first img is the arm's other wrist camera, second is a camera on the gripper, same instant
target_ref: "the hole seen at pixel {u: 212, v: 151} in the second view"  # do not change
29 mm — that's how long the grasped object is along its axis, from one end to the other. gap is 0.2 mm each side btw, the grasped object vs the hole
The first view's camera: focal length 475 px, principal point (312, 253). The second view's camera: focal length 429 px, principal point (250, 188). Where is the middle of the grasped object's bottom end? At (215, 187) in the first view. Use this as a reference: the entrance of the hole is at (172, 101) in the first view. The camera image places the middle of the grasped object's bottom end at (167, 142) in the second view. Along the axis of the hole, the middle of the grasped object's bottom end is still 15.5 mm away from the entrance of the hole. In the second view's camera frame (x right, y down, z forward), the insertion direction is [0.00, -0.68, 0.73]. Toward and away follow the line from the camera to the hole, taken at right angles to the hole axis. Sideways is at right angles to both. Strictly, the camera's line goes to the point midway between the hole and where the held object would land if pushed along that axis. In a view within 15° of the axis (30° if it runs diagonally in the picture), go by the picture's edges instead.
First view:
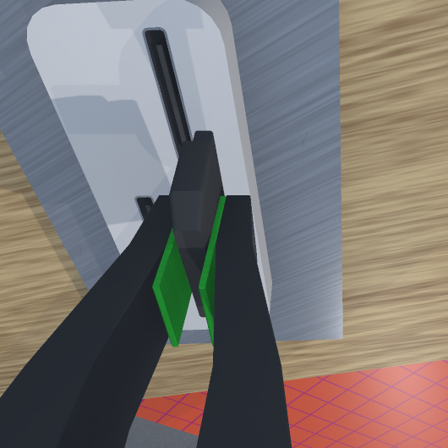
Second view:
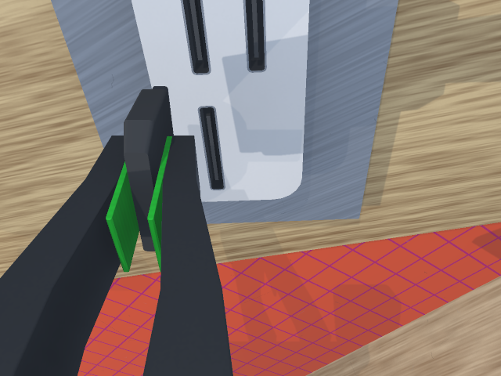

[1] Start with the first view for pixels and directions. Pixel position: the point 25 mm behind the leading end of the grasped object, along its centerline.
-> (202, 263)
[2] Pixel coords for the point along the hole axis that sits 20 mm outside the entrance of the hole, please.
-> (153, 141)
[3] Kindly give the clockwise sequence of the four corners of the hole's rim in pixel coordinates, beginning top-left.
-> (143, 30), (163, 29), (196, 160), (180, 161)
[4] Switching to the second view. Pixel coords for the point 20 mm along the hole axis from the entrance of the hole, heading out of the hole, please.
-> (208, 192)
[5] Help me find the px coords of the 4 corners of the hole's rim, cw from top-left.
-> (199, 107), (213, 107), (224, 188), (211, 189)
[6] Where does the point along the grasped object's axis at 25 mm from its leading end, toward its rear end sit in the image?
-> (149, 195)
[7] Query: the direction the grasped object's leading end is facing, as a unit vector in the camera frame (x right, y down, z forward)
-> [0.02, -0.60, 0.80]
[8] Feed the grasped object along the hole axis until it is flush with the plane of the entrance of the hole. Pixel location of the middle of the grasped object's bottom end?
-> (174, 112)
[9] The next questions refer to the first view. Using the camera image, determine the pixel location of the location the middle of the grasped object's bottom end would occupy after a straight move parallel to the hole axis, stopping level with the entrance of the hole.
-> (223, 155)
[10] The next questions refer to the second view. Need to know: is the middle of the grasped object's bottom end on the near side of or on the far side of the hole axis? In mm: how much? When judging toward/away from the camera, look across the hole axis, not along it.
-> near side, 13 mm
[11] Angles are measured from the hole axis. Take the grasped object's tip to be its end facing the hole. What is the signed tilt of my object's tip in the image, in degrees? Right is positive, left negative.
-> 2.6°
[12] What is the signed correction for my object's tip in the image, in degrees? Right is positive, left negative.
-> -2.6°
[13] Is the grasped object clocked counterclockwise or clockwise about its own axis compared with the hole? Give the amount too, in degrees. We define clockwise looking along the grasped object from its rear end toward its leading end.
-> clockwise, 2.9°
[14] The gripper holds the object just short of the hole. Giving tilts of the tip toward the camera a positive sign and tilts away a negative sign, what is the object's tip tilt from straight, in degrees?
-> -5.6°
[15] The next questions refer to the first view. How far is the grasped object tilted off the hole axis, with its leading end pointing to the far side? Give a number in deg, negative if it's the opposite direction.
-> -4.9
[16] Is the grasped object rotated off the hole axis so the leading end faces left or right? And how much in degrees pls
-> left, 3.8°
